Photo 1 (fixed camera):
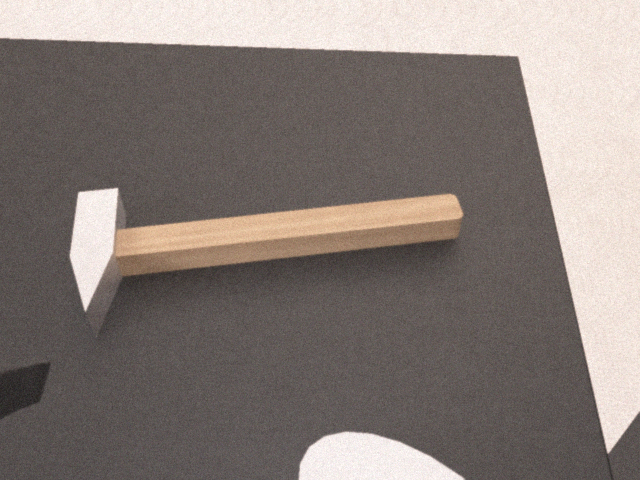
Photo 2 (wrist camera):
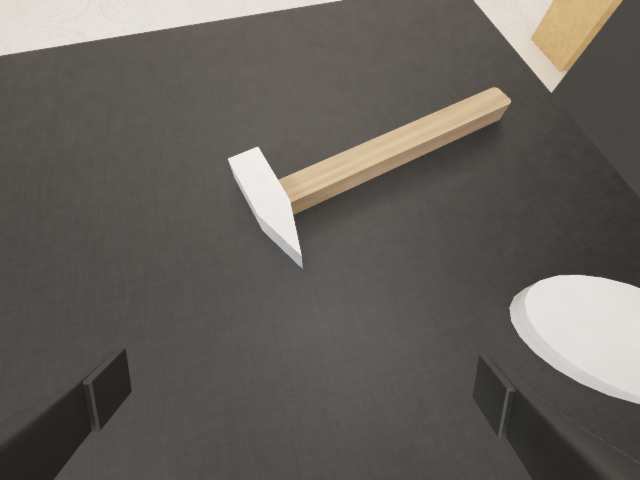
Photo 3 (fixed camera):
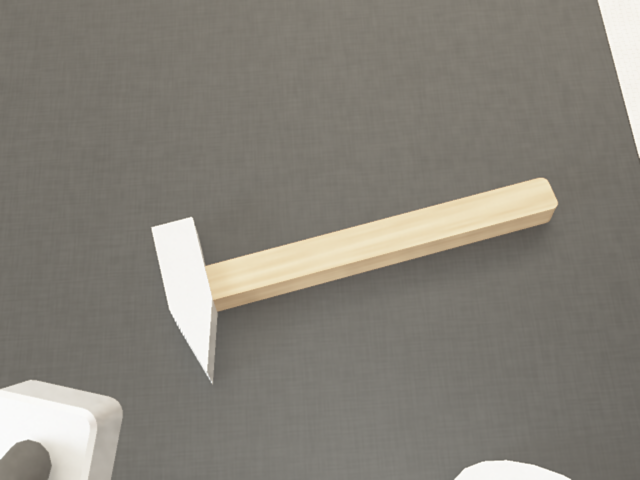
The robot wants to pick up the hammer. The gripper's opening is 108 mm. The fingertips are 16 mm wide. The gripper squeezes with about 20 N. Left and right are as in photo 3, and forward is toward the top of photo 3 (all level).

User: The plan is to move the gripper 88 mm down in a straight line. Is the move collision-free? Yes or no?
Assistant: Yes
